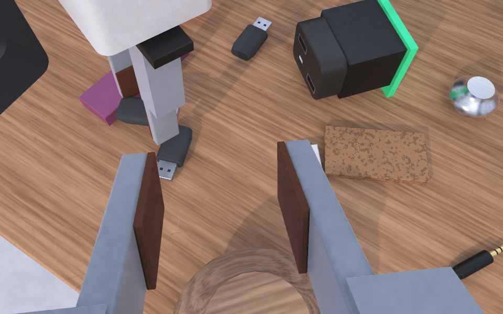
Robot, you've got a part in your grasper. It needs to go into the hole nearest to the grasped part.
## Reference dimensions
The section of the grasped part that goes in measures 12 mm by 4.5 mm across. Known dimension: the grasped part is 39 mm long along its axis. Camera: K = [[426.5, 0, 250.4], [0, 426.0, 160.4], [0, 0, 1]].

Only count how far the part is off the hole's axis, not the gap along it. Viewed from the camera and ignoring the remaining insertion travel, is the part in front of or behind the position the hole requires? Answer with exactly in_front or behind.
in_front

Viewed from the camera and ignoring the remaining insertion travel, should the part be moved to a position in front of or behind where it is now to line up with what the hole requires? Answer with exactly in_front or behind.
behind

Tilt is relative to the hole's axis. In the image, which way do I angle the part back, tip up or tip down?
Tip up

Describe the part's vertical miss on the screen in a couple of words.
Too far up

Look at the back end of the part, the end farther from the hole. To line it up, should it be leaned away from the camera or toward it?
Toward it
